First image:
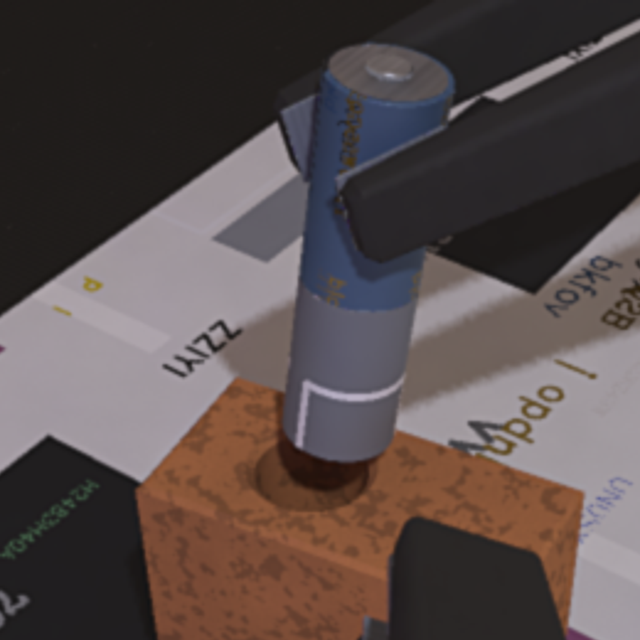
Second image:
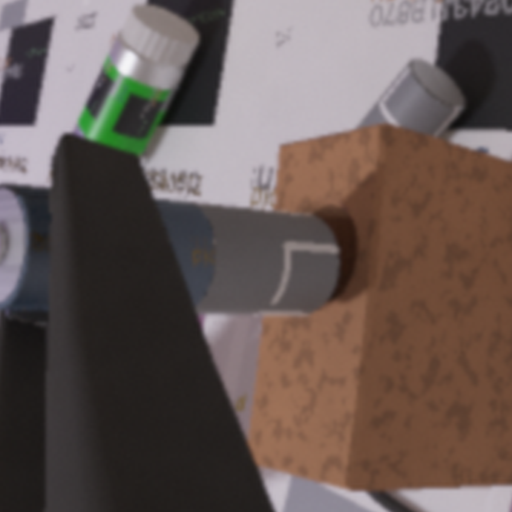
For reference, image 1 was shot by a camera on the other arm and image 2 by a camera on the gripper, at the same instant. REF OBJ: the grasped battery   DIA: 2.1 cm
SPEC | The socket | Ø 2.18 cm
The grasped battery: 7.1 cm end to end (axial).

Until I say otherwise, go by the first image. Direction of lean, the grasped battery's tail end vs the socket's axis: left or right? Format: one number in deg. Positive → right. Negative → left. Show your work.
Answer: Tip at [338, 427]
50 mm back along its center line: [372, 186]
If it were straight, that would be at [332, 194]
The difference has a component of 40.6 px right
At about 6.1 px/mm, that's 40.6 / 6.1 = 6.7 mm
Its tail end leans asin(6.7 / 50) = 8° that way, so its tip points left
Final answer: +8
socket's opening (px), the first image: [311, 466]
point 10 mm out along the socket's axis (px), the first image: [310, 425]
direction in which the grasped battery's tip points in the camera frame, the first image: [-0.14, 0.72, 0.68]
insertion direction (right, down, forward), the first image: [-0.01, 0.69, 0.73]
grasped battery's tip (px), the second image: [303, 264]
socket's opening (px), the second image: [319, 253]
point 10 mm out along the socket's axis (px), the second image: [282, 247]
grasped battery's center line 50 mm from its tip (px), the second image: [100, 252]
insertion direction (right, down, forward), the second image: [0.92, 0.16, 0.37]
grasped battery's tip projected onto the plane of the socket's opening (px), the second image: [330, 269]
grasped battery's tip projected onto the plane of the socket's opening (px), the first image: [338, 457]
